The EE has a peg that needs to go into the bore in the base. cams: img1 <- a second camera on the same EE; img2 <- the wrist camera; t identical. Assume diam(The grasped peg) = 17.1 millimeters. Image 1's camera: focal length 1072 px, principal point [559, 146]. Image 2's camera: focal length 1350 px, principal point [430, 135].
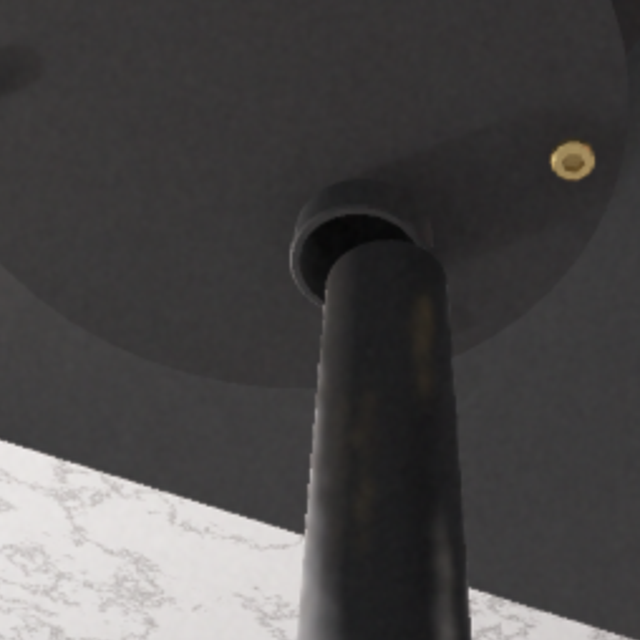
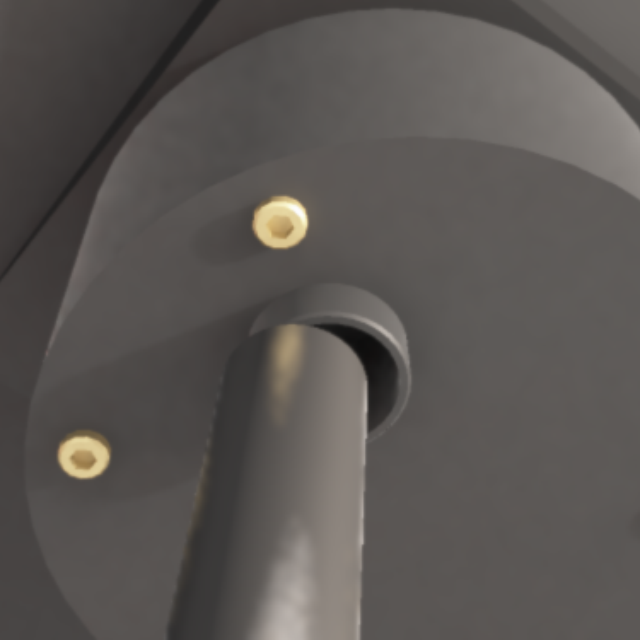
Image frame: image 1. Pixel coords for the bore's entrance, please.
[360, 264]

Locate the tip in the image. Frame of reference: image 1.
[387, 288]

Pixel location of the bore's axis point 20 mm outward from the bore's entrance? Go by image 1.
[346, 356]

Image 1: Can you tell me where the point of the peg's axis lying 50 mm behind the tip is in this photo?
[385, 595]

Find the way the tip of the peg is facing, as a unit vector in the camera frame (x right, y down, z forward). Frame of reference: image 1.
[-0.13, -0.52, 0.84]

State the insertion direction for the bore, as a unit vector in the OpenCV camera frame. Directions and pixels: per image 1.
[-0.08, -0.49, 0.87]

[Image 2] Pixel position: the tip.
[294, 388]

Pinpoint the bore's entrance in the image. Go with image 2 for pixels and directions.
[328, 385]

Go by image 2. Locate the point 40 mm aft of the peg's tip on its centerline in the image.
[263, 630]

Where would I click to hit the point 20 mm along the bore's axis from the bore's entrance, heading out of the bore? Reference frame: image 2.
[330, 492]

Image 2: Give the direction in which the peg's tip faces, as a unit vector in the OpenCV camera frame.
[-0.03, -0.37, 0.93]

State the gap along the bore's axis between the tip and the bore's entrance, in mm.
3.3 mm

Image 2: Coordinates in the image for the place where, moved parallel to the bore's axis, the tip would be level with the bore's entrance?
[294, 372]

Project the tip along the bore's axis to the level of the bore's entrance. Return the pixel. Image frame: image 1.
[388, 274]

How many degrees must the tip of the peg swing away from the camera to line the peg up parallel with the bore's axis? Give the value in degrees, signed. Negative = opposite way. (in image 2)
-2

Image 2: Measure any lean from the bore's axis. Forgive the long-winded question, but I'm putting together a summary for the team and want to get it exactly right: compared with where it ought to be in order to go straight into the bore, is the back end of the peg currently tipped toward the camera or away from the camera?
Toward

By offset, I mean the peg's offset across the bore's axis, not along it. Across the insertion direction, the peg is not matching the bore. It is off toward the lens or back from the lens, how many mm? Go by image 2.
Toward the lens, 1.9 mm.

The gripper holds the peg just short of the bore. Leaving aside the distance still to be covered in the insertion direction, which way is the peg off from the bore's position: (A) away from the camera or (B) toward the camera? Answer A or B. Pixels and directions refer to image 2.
B

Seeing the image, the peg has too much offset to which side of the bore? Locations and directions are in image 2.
The left

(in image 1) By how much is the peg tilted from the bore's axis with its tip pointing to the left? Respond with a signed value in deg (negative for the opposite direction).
+4

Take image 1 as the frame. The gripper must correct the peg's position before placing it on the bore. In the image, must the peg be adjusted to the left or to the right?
To the left

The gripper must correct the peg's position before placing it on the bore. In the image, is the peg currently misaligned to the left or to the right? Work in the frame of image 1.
To the right
